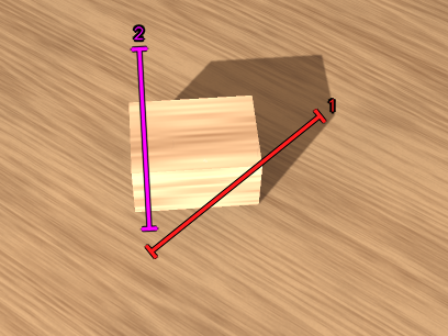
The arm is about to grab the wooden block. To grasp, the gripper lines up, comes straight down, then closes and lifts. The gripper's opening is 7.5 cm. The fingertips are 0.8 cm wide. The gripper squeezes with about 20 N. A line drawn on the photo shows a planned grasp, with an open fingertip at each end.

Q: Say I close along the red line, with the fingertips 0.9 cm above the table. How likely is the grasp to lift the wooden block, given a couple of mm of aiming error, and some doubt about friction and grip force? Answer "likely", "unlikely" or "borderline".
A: unlikely
